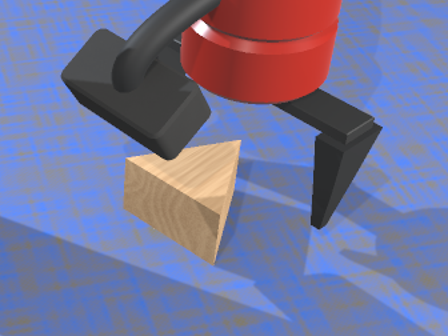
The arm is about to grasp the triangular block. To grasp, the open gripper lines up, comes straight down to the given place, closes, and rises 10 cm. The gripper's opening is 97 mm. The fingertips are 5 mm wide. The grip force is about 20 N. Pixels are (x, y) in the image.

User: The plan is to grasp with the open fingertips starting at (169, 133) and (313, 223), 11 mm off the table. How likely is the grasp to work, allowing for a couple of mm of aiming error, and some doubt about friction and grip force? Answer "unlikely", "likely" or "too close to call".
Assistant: too close to call
